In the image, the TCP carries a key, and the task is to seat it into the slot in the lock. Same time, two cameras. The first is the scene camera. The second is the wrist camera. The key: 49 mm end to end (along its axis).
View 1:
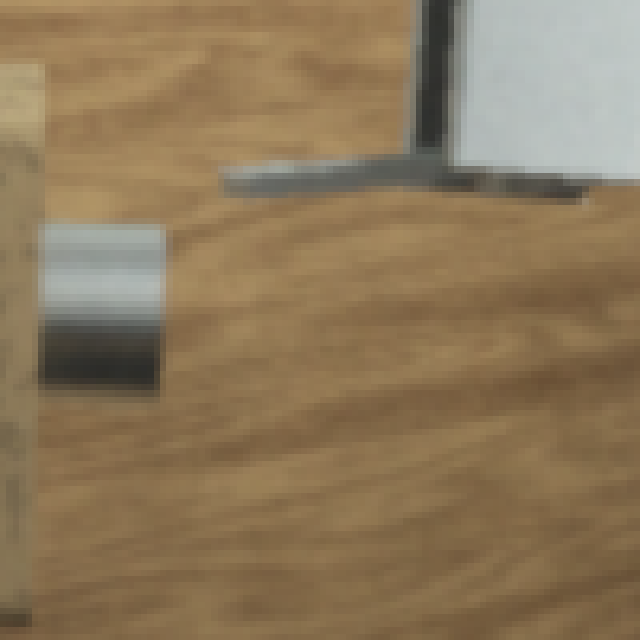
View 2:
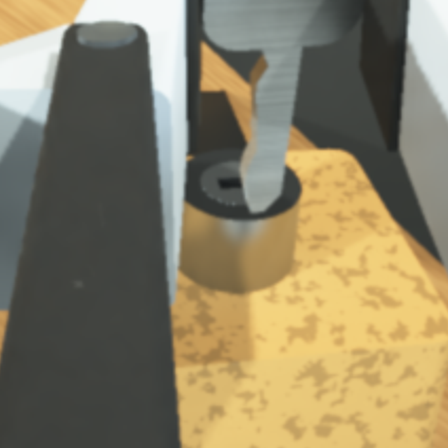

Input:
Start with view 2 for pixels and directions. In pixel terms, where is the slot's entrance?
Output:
(238, 182)
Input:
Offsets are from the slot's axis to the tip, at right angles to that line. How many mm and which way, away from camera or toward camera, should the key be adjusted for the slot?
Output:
14.7 mm away from the camera.
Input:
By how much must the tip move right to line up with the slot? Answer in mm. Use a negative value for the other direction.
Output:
-2.8
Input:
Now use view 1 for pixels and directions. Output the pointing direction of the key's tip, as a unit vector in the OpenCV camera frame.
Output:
[-1.00, 0.09, -0.03]
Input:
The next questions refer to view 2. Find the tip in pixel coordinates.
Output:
(254, 205)
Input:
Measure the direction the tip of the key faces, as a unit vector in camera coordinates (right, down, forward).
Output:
[-0.07, 0.86, 0.51]
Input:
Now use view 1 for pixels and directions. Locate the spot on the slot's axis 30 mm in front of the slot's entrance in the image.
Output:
(427, 327)
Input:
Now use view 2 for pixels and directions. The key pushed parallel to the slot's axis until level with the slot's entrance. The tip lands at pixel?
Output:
(251, 240)
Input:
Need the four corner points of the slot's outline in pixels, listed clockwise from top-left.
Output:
(216, 178), (255, 176), (260, 187), (220, 189)
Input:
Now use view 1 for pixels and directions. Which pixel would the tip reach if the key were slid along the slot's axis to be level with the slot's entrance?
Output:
(165, 183)
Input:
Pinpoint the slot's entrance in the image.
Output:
(160, 317)
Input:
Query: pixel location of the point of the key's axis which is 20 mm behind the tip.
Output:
(398, 169)
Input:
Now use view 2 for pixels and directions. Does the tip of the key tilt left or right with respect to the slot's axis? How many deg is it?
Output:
left, 1 degree
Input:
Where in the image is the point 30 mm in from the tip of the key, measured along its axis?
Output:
(277, 26)
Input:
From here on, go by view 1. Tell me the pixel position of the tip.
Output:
(220, 185)
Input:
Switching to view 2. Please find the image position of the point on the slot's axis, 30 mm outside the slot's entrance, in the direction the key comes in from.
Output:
(252, 11)
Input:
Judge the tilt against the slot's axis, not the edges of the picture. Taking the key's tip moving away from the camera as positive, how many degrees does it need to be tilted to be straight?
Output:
-7°
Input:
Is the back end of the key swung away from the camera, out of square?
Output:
No
